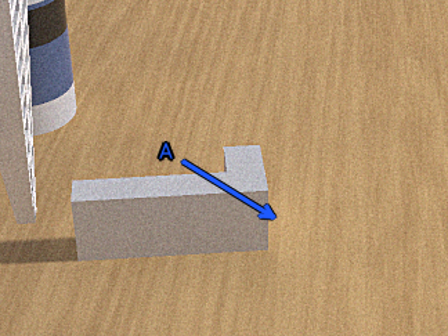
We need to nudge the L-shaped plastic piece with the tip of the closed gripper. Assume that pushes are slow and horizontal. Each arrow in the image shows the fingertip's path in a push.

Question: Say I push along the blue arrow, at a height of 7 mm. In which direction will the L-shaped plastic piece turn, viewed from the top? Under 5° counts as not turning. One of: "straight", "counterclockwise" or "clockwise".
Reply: clockwise

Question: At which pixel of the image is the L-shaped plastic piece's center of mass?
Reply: (186, 209)

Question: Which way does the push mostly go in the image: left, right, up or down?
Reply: right

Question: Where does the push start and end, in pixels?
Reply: From (183, 161) to (272, 216)
